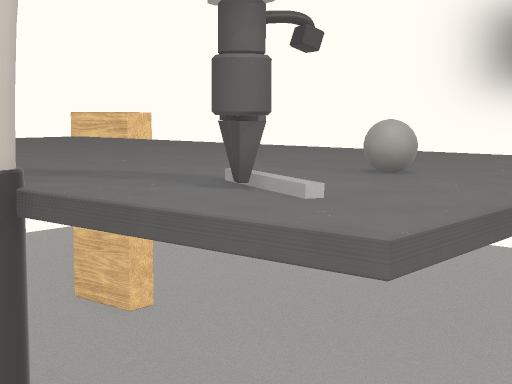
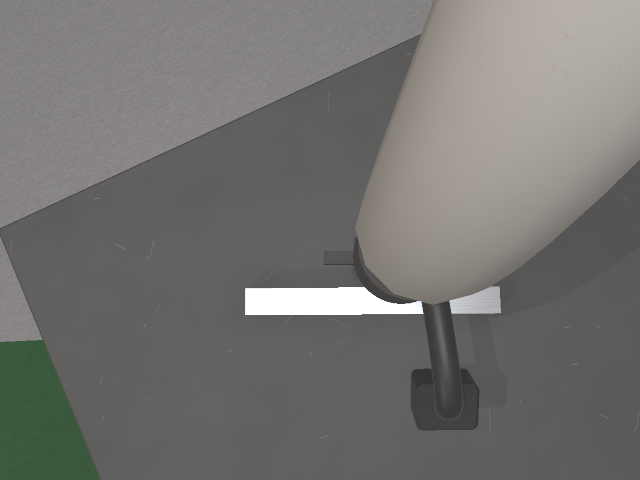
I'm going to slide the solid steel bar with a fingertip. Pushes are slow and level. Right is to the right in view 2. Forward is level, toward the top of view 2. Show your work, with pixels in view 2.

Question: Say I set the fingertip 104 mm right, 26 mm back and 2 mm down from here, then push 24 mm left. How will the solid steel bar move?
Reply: Center of mass: [372, 301]
Path: [518, 300] to [488, 300]
The line of the push goes through the center of mass.
That leaves almost no lever to turn it.
Answer: It slides along with almost no turn.
